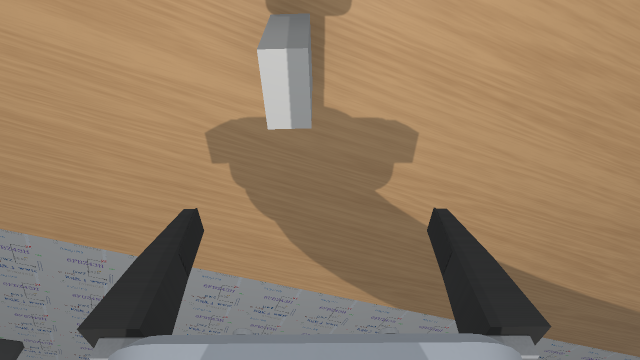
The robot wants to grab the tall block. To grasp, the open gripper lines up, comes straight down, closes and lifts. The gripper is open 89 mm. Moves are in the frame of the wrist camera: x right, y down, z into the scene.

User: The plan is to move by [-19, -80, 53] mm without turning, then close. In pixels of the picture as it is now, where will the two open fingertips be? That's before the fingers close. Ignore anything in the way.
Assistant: [199, 60] and [363, 61]

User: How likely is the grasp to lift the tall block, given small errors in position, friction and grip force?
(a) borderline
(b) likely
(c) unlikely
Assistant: b

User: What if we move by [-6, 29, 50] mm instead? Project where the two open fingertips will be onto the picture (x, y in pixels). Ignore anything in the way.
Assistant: [222, 262] and [389, 261]

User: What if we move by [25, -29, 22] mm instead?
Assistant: [273, 148] and [470, 148]

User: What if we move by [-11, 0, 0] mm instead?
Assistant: [172, 219] and [401, 219]

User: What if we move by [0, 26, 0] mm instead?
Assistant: [201, 285] and [430, 284]
